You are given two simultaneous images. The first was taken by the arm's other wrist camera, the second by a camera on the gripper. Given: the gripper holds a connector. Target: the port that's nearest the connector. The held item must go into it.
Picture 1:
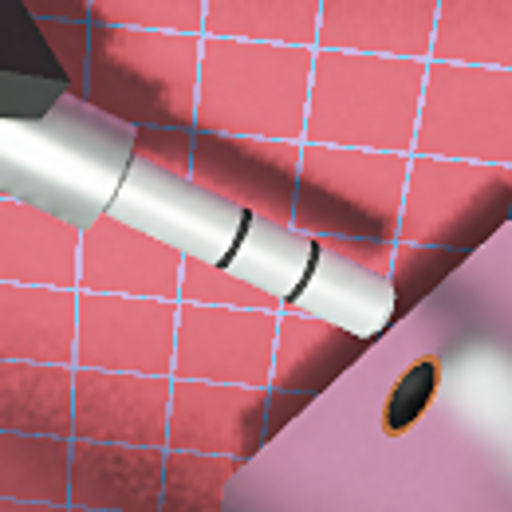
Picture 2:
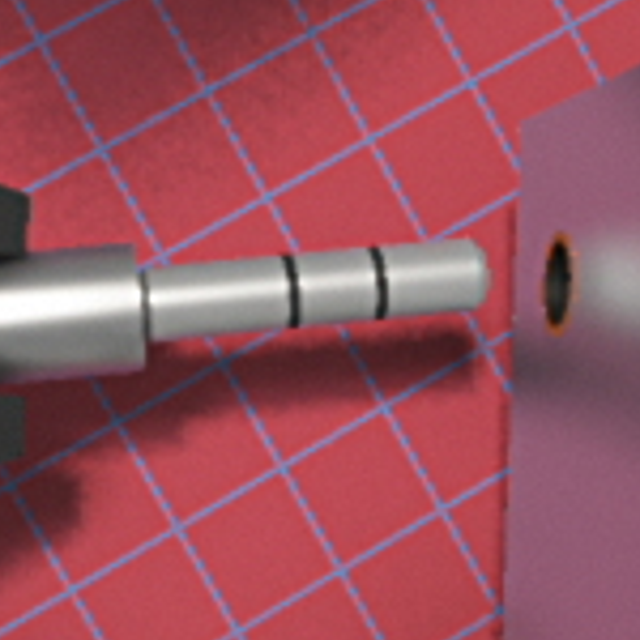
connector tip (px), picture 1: (382, 311)
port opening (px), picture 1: (411, 395)
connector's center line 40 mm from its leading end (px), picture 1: (11, 131)
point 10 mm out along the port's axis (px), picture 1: (328, 342)
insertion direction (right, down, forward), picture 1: [0.80, 0.53, 0.29]
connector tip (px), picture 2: (480, 273)
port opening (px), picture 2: (557, 284)
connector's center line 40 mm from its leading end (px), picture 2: (16, 317)
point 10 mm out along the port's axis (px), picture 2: (438, 279)
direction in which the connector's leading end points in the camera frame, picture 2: [0.98, -0.10, 0.15]
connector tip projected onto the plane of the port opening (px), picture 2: (528, 275)
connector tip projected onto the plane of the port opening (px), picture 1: (416, 333)

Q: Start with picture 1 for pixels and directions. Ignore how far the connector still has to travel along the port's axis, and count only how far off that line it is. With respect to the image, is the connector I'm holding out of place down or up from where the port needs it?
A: up

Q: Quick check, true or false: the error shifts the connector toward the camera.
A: False

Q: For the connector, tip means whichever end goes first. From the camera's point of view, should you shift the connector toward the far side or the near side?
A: The near side

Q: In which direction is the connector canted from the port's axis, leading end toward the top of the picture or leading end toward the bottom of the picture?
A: up

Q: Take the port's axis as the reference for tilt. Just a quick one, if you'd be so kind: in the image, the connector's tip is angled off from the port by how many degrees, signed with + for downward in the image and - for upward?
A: -7°

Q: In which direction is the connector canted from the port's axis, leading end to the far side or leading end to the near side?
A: near side

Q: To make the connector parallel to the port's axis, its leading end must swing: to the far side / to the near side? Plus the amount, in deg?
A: far side, 4 deg
